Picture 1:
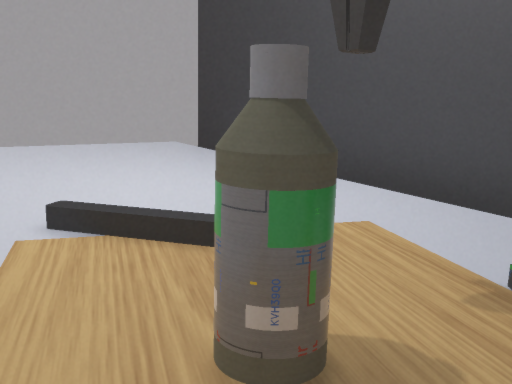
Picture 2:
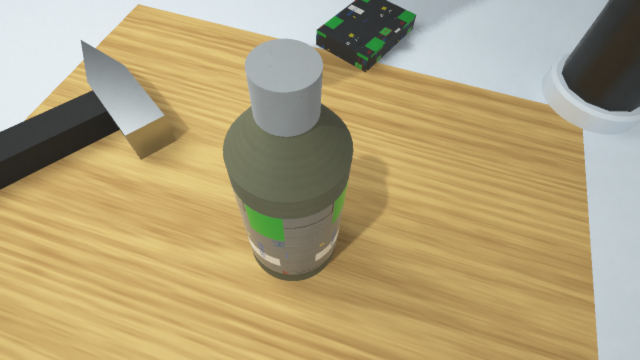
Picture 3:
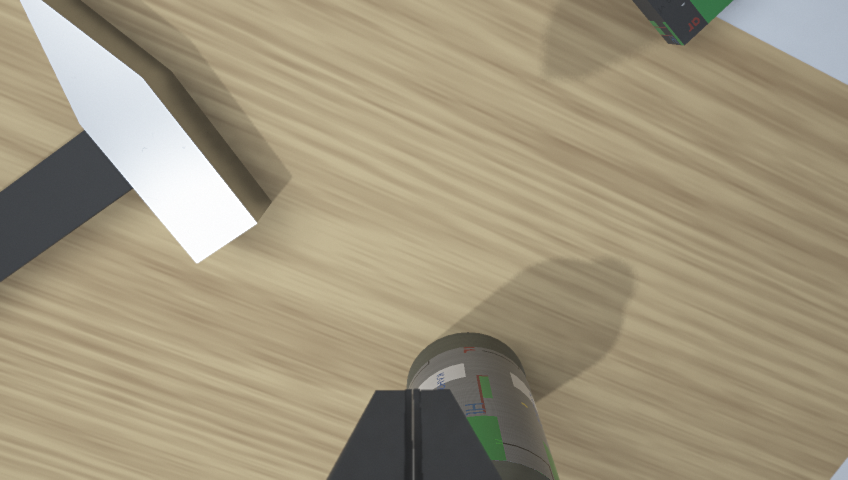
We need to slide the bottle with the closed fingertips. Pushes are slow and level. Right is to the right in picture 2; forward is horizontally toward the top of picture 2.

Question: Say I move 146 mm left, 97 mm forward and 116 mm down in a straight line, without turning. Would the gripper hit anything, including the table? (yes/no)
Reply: no
